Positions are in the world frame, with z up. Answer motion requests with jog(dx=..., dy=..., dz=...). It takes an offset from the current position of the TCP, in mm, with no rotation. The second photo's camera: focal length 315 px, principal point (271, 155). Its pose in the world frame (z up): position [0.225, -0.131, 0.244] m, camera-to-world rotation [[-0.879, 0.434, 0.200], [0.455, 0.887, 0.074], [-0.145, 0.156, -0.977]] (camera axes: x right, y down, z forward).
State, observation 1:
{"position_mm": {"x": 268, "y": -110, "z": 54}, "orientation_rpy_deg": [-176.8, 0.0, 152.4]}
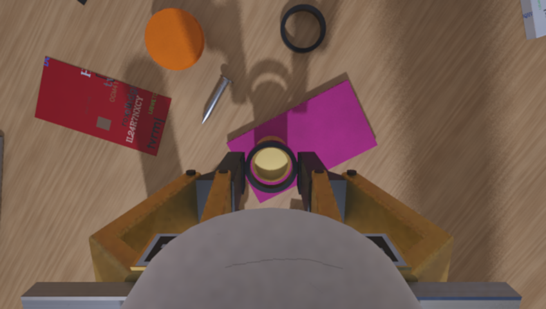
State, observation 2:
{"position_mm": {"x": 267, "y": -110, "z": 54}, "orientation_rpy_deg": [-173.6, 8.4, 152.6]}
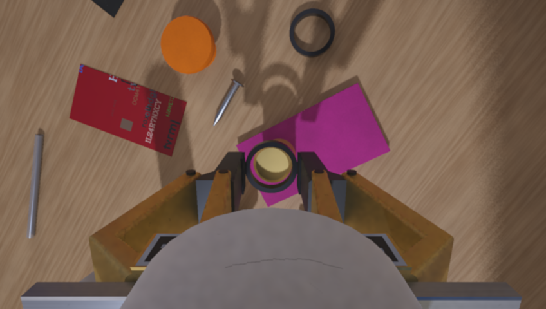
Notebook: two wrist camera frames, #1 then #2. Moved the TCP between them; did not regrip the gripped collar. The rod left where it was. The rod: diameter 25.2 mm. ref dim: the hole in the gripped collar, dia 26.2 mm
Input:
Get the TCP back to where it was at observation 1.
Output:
jog(dx=1, dy=0, dz=0)
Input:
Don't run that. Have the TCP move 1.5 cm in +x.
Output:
jog(dx=15, dy=0, dz=0)
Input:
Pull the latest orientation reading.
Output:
[-173.6, 8.4, 152.6]
